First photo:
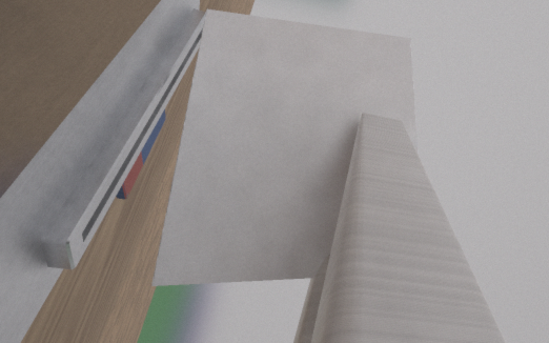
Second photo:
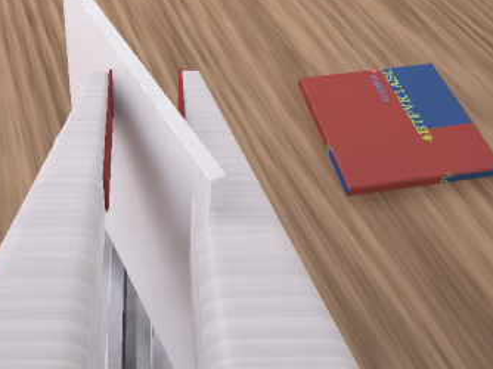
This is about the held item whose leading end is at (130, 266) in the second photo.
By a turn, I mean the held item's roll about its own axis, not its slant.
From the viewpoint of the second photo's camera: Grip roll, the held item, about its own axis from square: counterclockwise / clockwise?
Counterclockwise
